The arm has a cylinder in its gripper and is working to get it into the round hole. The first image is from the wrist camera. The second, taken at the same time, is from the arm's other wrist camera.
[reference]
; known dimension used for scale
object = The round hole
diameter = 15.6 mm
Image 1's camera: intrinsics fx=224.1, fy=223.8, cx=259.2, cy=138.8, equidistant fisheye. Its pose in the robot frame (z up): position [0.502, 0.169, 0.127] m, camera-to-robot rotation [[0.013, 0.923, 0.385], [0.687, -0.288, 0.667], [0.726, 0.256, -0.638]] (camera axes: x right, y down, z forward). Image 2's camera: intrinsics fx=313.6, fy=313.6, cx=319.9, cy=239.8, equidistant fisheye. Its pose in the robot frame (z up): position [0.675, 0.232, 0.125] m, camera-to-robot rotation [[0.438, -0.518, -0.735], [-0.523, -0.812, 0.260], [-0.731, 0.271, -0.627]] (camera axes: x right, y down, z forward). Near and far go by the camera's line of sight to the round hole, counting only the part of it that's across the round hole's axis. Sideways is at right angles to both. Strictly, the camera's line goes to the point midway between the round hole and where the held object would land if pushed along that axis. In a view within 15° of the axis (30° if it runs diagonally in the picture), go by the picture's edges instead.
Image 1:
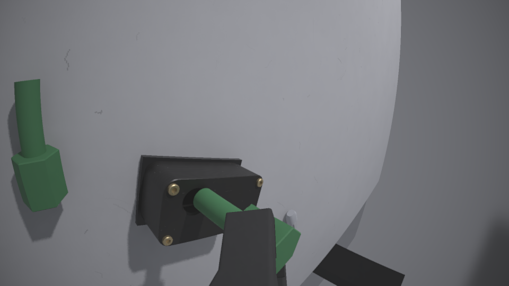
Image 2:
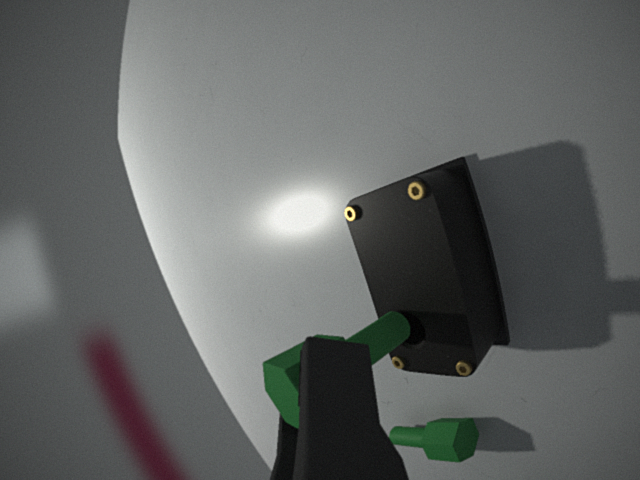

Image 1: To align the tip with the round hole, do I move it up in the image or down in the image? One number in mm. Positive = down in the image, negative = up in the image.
4.3
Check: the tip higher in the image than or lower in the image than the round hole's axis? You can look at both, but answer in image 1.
Higher
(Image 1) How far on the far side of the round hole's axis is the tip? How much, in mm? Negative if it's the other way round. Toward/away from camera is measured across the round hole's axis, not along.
0.7
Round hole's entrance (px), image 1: (195, 202)
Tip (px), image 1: (203, 198)
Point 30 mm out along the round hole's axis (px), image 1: (228, 229)
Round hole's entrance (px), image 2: (407, 330)
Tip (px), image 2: (396, 326)
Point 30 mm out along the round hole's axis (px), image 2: (360, 368)
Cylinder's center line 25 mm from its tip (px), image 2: (356, 354)
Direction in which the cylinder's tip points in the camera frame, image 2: [0.74, -0.23, 0.63]
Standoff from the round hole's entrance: 2.4 mm
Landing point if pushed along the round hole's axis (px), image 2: (399, 323)
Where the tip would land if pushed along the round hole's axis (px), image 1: (200, 197)
